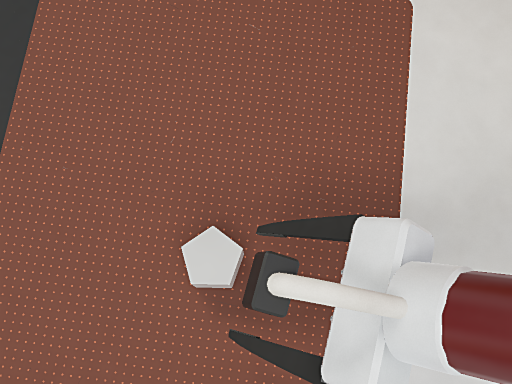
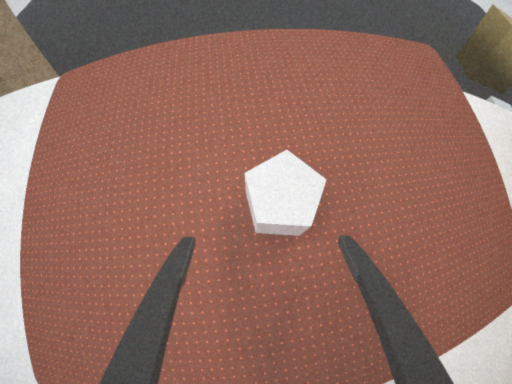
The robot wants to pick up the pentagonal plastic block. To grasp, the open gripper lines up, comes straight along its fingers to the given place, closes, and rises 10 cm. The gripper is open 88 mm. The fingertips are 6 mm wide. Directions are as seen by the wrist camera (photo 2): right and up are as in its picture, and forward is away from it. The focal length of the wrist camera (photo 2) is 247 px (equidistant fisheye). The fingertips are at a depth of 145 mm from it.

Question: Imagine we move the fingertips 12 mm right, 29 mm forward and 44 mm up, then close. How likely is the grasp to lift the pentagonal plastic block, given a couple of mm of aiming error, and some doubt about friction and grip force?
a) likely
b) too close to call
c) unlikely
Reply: b
